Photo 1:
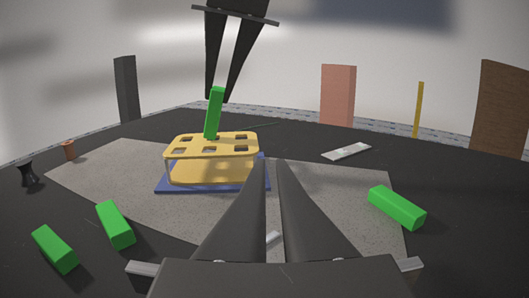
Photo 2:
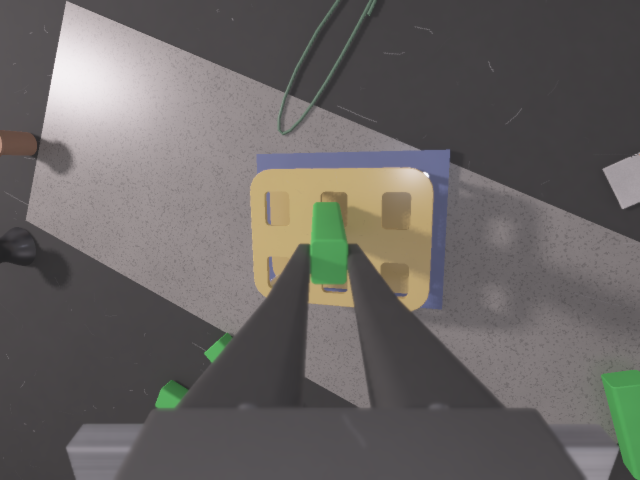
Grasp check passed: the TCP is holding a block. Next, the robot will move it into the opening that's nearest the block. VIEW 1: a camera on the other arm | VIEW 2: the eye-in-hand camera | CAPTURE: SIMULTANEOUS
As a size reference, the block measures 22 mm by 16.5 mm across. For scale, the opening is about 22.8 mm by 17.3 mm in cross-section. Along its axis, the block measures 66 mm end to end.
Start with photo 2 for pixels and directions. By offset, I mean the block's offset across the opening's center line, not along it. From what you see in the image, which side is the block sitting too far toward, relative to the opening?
The left

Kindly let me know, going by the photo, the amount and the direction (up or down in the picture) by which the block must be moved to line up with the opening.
Up, 5.2 mm

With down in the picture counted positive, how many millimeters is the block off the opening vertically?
5.2 mm

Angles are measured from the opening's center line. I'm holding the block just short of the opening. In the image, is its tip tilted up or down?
Up

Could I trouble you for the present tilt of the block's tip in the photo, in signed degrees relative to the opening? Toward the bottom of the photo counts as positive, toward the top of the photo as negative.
-8.8°

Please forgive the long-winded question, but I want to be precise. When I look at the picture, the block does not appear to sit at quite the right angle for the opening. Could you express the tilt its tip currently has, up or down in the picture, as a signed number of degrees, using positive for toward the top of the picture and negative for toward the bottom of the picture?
+8.8°

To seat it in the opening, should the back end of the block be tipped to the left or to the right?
left

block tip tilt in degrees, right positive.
-14.5
